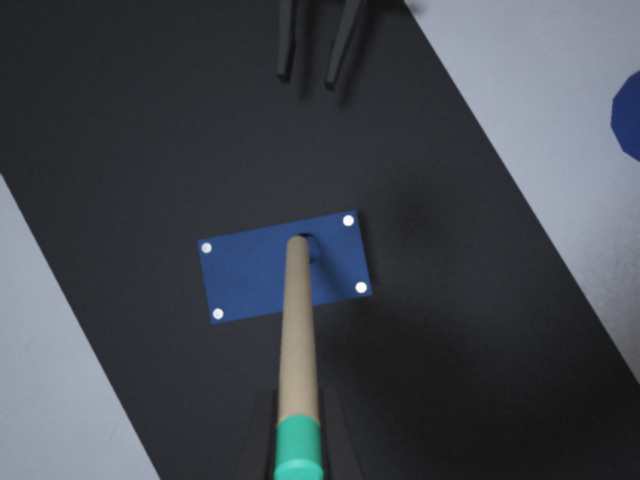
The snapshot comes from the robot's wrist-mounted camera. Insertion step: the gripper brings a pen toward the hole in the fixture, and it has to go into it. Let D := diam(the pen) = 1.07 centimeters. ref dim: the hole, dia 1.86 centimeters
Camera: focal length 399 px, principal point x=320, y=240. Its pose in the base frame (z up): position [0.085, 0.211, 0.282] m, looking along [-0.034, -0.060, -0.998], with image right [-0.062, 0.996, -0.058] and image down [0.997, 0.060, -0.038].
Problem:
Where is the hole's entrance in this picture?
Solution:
x=304, y=248
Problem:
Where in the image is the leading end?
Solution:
x=297, y=234
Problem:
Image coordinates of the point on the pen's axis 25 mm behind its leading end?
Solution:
x=297, y=254
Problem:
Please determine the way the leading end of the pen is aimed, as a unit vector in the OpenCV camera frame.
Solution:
[-0.05, -0.39, 0.92]
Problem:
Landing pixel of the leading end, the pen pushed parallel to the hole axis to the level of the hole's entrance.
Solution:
x=301, y=236
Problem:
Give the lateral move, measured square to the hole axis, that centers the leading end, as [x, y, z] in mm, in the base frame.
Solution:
[7.2, 2.4, 0.0]
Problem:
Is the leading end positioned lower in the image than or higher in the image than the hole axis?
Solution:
Higher
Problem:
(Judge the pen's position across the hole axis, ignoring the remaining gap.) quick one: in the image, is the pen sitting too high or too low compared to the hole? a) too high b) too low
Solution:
a
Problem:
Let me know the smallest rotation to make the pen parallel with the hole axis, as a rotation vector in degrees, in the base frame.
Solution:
[8, -25, 0]
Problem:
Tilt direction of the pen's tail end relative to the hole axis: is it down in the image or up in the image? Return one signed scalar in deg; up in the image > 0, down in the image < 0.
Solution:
-25
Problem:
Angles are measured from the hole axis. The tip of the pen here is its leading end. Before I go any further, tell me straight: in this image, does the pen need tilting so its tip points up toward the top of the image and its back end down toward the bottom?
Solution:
No
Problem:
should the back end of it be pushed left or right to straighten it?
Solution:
left
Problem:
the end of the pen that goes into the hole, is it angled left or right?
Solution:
left
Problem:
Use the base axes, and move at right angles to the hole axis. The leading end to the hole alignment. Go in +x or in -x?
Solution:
+x
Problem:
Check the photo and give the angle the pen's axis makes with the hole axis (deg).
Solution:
26°
